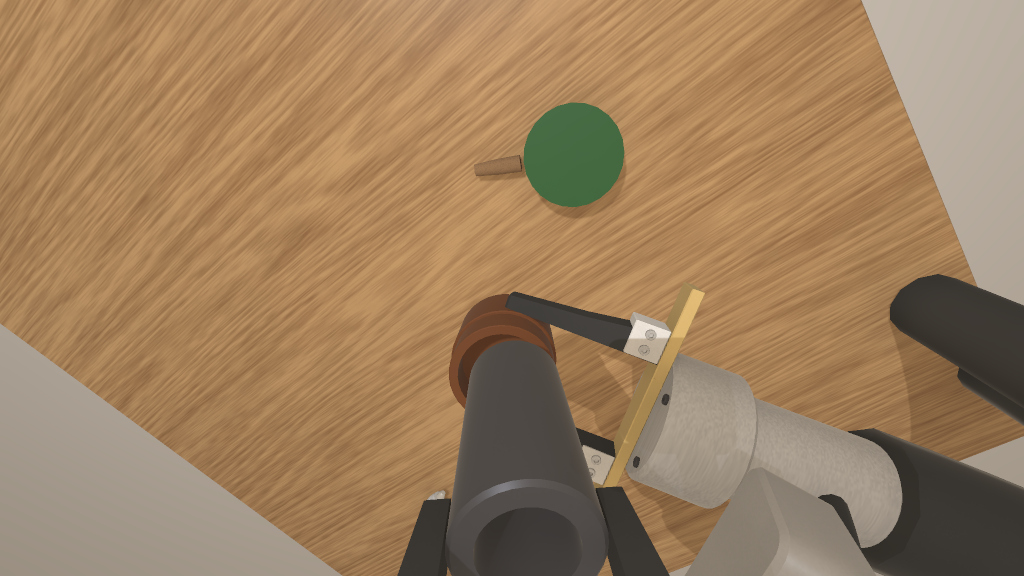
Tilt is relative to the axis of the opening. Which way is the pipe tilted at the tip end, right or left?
Left
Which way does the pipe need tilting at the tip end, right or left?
Right
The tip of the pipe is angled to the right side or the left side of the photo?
It is angled to the left side.
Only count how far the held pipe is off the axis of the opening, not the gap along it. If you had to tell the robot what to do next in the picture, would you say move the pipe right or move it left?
I'd say move it left.
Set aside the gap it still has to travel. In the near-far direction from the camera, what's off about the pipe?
It's too near the camera.
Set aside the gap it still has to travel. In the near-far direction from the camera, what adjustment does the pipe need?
Move it farther from the camera.
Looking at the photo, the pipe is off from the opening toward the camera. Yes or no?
Yes
